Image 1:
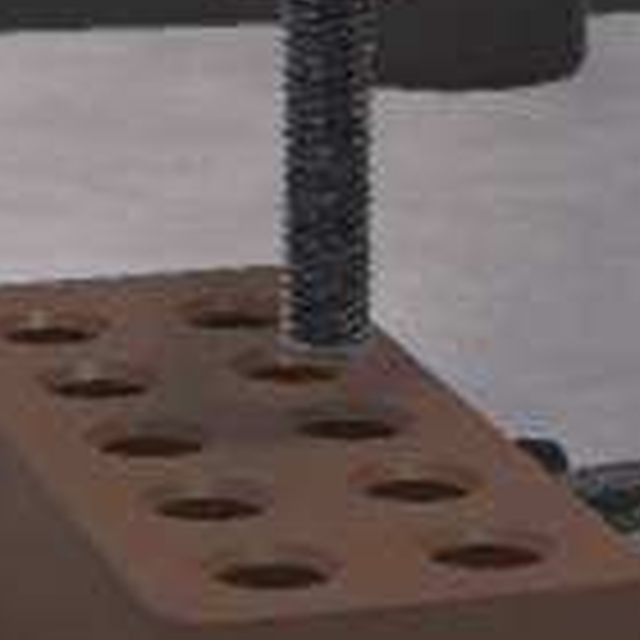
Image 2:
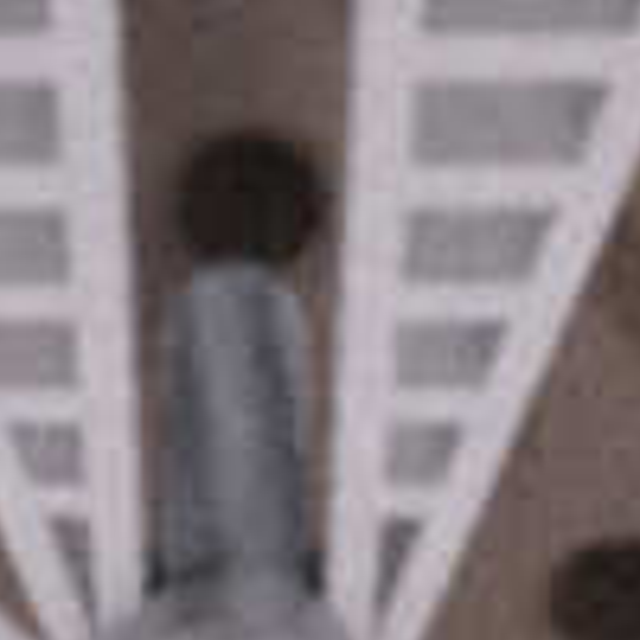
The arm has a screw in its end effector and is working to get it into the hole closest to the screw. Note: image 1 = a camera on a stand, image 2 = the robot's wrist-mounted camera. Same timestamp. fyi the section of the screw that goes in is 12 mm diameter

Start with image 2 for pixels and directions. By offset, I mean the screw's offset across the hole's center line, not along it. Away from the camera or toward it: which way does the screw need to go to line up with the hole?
toward

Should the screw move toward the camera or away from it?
toward

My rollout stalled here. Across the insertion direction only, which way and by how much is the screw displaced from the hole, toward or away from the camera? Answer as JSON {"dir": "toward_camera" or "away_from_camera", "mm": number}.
{"dir": "away_from_camera", "mm": 5.4}

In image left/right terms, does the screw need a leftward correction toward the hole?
No

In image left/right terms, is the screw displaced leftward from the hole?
Yes
